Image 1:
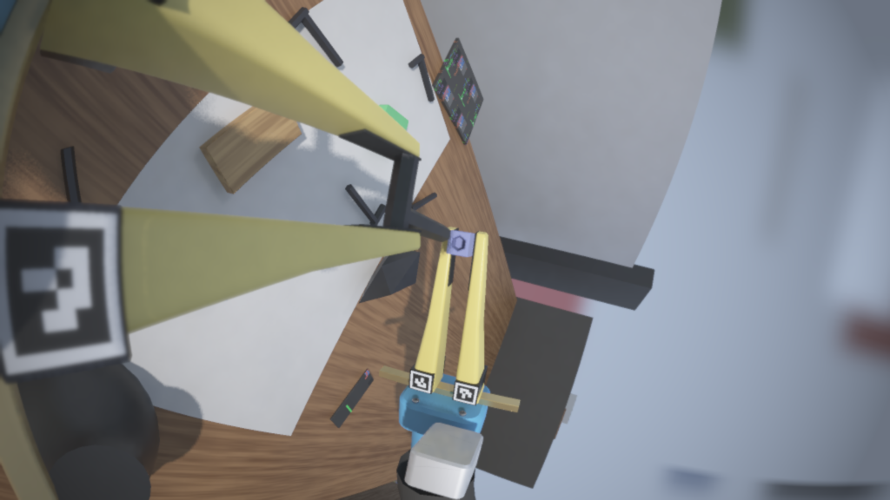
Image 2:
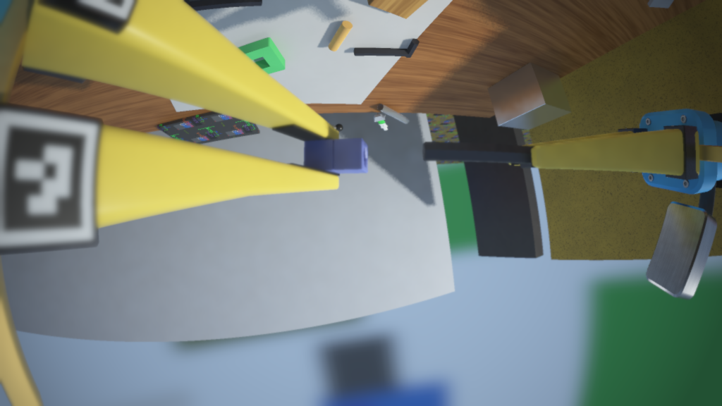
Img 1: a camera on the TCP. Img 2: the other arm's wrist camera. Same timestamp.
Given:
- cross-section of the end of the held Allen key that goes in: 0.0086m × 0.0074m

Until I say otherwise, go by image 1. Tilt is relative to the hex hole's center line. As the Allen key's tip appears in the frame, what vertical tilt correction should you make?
Tip tilted up
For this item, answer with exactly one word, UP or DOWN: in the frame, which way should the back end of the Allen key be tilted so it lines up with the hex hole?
DOWN
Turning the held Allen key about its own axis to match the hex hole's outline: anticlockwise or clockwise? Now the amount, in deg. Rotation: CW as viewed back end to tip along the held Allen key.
clockwise, 2°
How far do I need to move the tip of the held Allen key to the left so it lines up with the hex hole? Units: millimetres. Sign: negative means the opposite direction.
-1.7
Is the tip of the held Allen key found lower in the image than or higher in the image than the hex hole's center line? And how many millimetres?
higher, 4.8 mm
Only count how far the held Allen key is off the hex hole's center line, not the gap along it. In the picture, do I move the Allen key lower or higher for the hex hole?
Move it lower in the picture.
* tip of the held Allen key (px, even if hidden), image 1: [443, 233]
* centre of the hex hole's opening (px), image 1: [458, 243]
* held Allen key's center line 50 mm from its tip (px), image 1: [405, 218]
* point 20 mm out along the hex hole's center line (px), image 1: [448, 243]
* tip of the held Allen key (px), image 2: [423, 151]
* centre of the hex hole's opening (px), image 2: [365, 156]
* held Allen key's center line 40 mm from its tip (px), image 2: [511, 154]
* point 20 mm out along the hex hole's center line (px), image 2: [415, 155]
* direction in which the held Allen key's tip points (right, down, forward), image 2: [-1.00, 0.00, 0.09]
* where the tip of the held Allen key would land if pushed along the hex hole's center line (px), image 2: [367, 152]
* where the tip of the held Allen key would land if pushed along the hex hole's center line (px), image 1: [455, 234]
